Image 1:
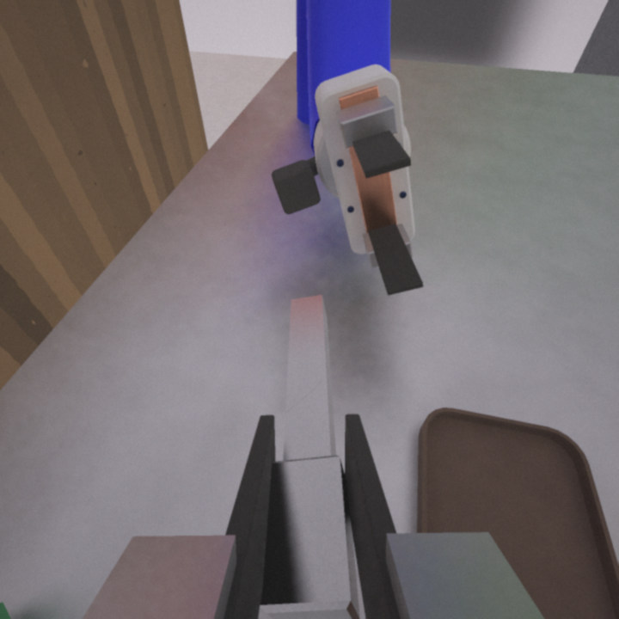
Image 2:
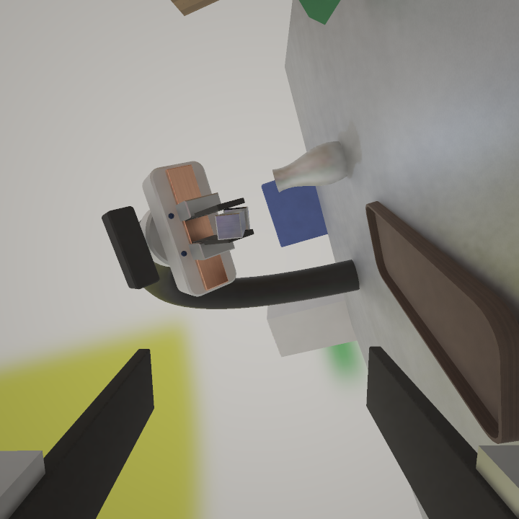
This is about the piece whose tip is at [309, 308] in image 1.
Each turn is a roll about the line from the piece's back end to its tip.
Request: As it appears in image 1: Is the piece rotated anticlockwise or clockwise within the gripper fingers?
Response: Anticlockwise
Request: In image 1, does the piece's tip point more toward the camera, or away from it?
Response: Away
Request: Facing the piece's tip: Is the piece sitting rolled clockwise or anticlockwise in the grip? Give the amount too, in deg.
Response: 11 deg clockwise
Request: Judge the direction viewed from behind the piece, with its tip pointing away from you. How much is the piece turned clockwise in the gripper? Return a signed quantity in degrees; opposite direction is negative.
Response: -11
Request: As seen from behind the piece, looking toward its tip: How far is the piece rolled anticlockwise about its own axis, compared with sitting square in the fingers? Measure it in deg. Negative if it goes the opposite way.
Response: 11
